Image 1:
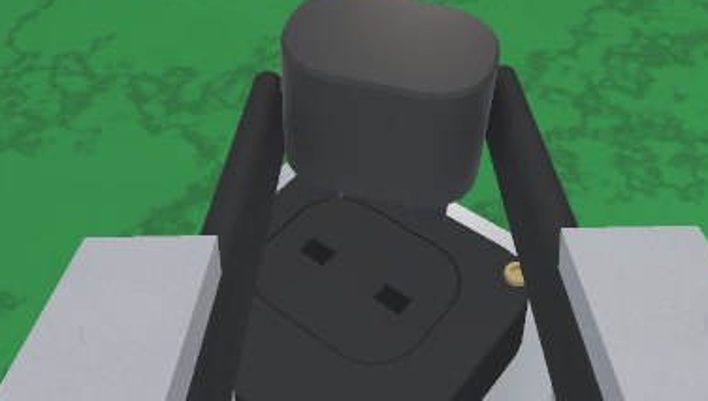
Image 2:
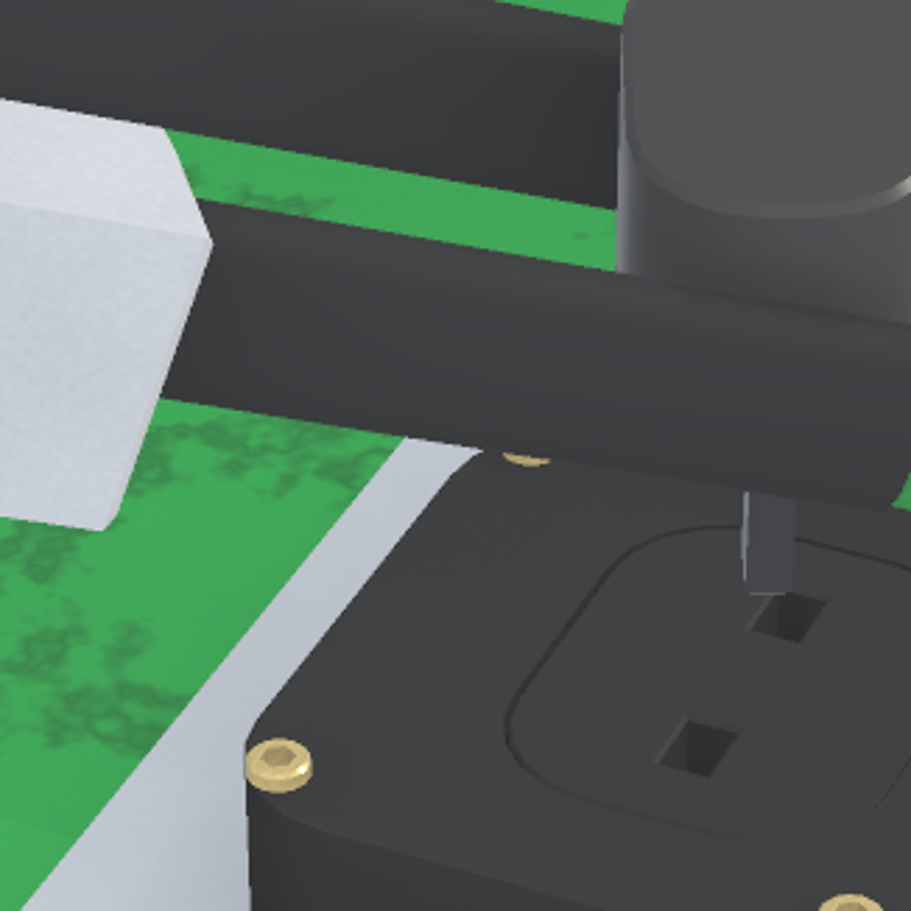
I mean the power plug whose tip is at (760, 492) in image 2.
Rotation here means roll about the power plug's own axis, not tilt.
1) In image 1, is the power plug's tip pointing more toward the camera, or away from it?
Away
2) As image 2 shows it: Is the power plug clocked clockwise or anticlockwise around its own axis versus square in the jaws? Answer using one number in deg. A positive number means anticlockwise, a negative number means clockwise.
-14
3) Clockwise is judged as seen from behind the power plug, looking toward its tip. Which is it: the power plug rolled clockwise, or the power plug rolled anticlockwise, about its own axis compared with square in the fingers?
Clockwise
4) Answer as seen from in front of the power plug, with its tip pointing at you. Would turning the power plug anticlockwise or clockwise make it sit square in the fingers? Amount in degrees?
Clockwise, 14°
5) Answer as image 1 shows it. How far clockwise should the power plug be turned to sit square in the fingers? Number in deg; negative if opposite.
-14
